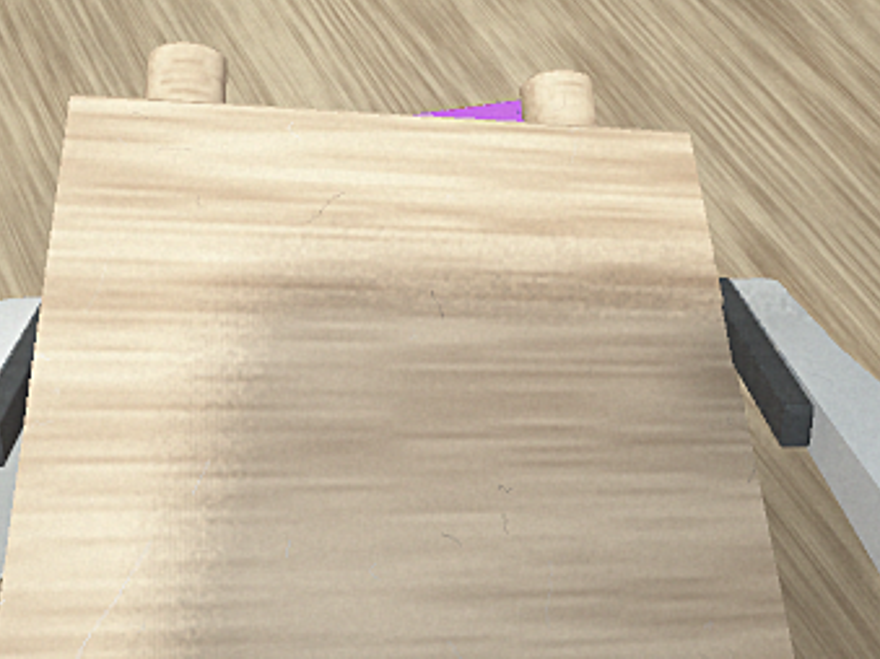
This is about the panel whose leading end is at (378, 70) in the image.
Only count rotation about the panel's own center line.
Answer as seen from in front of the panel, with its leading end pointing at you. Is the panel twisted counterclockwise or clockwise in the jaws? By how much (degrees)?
13.1° counterclockwise
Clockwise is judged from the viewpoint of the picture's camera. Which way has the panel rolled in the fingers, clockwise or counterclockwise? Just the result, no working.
clockwise
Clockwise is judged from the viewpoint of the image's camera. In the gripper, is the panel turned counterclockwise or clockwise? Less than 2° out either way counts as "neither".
clockwise
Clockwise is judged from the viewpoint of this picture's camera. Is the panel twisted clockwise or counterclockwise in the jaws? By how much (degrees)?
13.1° clockwise
